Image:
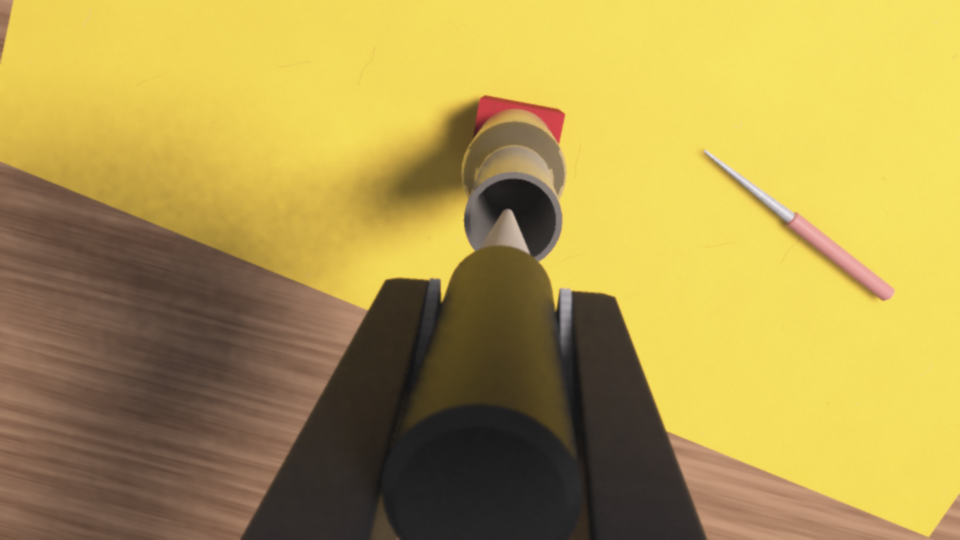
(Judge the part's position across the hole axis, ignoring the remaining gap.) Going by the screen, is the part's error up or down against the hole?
The error is up on the screen.
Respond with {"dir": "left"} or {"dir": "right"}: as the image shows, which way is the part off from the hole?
{"dir": "left"}
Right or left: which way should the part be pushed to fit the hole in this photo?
It should be pushed to the right.
